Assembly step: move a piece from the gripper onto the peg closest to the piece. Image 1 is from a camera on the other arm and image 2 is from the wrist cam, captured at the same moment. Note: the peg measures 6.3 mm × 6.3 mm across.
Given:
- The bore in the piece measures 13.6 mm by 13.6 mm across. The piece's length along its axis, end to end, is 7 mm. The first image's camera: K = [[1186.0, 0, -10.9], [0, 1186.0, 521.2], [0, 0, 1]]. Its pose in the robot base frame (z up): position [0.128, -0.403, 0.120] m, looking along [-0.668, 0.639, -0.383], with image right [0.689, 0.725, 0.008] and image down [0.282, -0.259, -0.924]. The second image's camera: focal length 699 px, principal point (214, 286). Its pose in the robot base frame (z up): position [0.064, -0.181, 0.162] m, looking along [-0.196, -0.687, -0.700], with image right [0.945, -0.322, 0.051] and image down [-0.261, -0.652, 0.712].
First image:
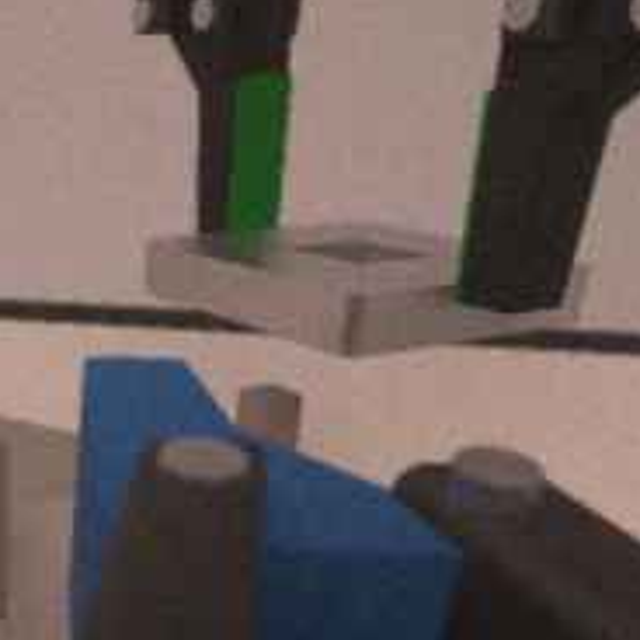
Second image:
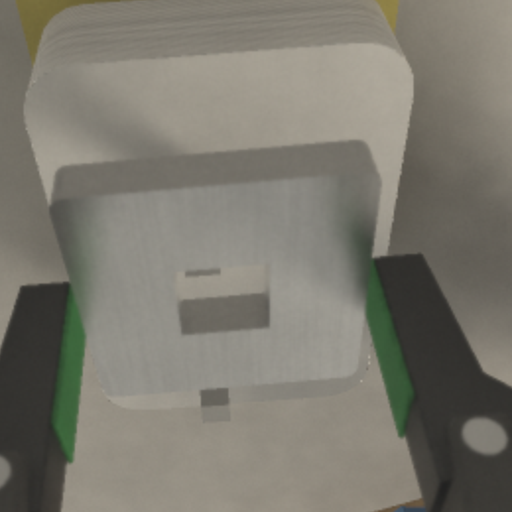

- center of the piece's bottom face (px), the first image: (351, 306)
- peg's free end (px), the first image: (270, 391)
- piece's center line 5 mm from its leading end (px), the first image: (356, 270)
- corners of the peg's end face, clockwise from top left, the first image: (238, 389), (273, 383), (303, 394), (267, 400)
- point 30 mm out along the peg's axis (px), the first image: (293, 171)
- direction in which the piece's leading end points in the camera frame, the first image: [-0.01, 0.92, 0.39]
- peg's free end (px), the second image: (201, 263)
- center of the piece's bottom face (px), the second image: (220, 266)
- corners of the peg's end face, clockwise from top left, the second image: (182, 251), (218, 248), (220, 274), (185, 277)
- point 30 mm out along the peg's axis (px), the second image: (209, 404)
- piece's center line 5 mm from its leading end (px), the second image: (222, 289)
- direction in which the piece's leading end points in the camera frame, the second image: [-0.06, -0.71, 0.70]
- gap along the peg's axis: 11.8 mm
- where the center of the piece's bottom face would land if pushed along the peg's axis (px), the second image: (216, 216)
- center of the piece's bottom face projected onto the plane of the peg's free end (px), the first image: (341, 388)
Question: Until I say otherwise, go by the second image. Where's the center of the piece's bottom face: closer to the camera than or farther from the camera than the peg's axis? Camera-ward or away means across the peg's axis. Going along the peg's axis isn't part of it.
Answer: closer
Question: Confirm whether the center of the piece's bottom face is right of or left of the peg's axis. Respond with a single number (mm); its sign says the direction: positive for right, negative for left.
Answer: 3.0
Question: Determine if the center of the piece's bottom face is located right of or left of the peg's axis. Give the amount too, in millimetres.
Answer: 3.0 mm right
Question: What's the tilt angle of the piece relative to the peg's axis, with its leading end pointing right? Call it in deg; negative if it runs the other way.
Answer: 0
